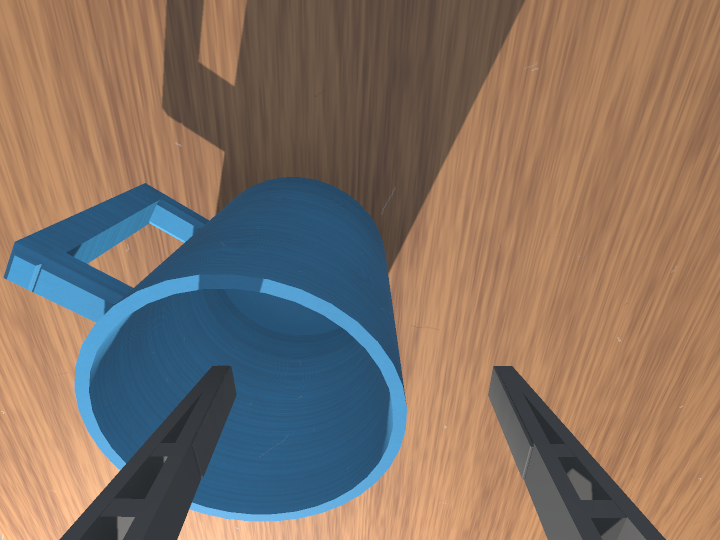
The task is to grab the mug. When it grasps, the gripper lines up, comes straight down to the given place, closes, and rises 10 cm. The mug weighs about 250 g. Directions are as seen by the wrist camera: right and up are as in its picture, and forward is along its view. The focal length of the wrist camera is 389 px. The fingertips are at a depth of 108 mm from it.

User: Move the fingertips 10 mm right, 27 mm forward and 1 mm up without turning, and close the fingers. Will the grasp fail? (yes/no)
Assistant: no

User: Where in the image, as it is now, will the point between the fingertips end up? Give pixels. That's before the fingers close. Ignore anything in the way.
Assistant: [391, 356]

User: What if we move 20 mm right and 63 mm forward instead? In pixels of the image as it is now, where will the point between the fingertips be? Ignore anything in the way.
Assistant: [406, 340]

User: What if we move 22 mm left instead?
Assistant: [282, 380]

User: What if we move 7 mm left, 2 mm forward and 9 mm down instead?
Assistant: [336, 408]

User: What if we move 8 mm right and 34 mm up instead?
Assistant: [389, 259]

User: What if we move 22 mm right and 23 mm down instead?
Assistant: [440, 462]

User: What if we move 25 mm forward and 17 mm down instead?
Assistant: [361, 408]

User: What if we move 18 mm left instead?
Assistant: [297, 380]
